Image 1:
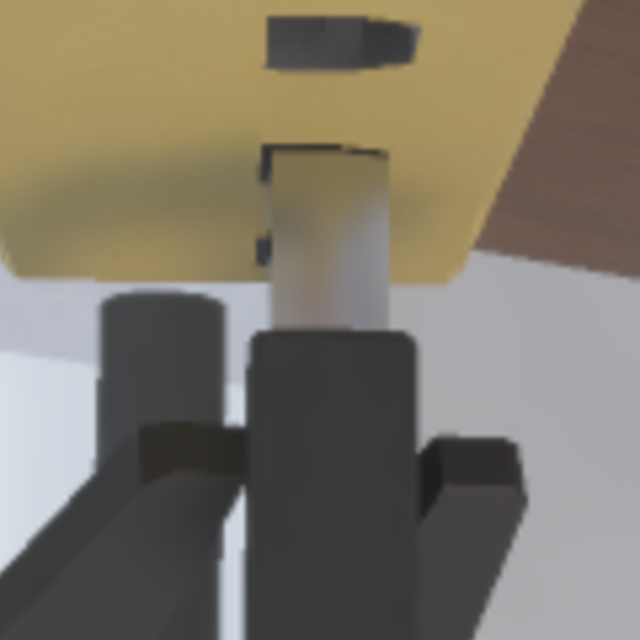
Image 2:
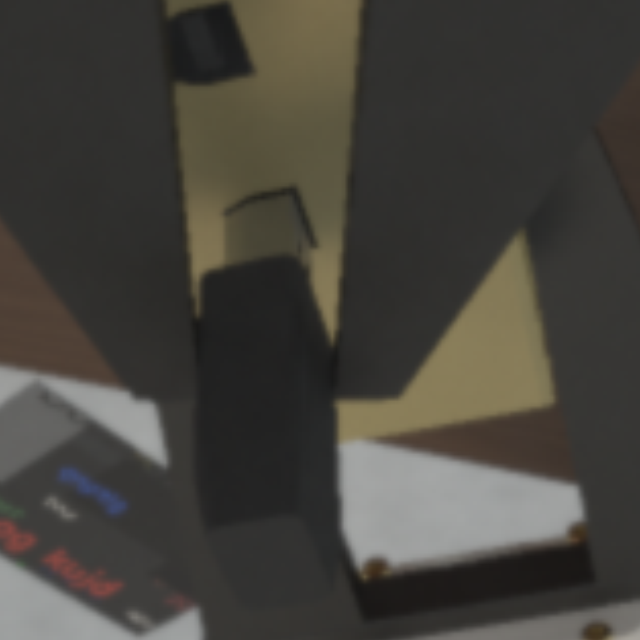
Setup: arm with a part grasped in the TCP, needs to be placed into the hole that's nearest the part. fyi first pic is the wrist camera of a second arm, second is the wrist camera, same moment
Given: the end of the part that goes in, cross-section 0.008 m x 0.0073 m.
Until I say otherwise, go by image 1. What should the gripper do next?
It's lined up and straight, so push it straight in.

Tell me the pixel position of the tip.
(328, 166)

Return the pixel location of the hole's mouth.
(323, 165)

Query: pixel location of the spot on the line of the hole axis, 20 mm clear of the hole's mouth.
(322, 478)

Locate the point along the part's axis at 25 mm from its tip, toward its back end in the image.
(327, 561)

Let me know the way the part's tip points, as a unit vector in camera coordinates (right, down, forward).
[0.01, -0.93, 0.36]

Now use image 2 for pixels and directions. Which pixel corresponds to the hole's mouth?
(269, 225)

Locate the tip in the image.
(266, 228)

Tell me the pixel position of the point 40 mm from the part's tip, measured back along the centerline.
(270, 547)

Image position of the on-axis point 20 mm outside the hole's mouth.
(271, 369)

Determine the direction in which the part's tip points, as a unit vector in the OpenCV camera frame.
[0.00, -0.79, 0.61]

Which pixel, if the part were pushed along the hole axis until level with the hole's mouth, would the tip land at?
(266, 227)

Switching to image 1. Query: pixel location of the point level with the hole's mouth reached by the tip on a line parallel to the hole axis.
(328, 164)
